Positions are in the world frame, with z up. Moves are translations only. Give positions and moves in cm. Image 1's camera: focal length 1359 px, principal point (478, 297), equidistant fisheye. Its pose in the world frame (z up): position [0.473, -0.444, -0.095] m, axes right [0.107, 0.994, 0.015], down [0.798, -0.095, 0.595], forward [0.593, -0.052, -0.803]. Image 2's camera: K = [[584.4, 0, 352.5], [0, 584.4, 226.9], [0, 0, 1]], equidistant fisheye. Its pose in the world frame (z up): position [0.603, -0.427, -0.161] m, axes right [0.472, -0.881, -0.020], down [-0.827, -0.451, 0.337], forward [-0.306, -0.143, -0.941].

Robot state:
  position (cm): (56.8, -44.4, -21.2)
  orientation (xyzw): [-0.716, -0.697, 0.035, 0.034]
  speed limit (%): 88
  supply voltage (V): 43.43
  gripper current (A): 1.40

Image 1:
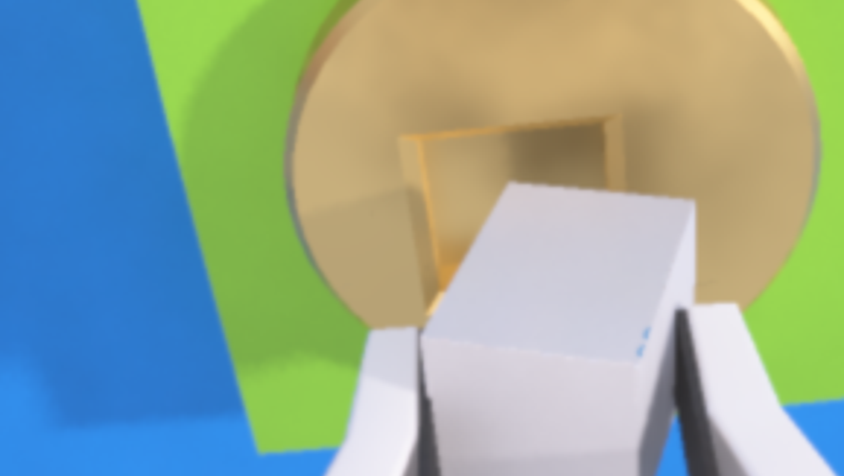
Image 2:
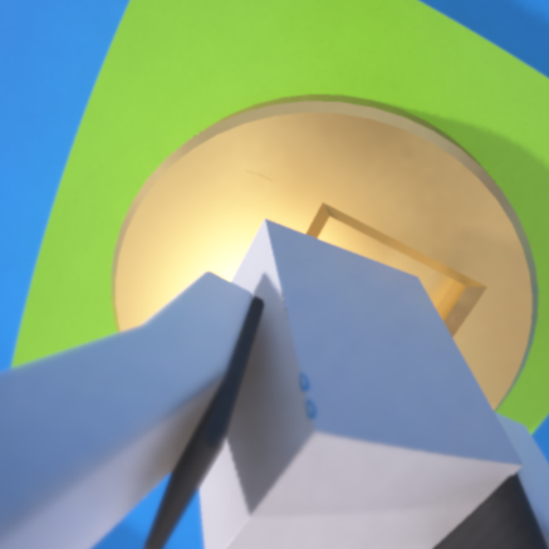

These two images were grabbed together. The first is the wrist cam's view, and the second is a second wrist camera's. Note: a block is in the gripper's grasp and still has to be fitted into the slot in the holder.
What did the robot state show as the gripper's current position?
(56.8, -44.4, -21.2)

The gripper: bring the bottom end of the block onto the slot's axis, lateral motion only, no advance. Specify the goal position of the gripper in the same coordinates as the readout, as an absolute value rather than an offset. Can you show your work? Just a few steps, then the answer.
Now at (56.8, -44.4, -21.2)
Move by (-0.2, -0.9, 0.0)
x: 56.8 - 0.2 = 56.6
y: -44.4 - 0.9 = -45.3
z: -21.2 + 0.0 = -21.2
Answer: (56.6, -45.3, -21.2)

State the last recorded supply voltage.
43.43 V

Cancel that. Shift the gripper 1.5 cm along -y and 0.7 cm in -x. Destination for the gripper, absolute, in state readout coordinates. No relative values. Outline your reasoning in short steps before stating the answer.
Now at (56.8, -44.4, -21.2)
Move by (-0.7, -1.5, 0.0)
x: 56.8 - 0.7 = 56.1
y: -44.4 - 1.5 = -45.9
z: -21.2 + 0.0 = -21.2
Answer: (56.1, -45.9, -21.2)
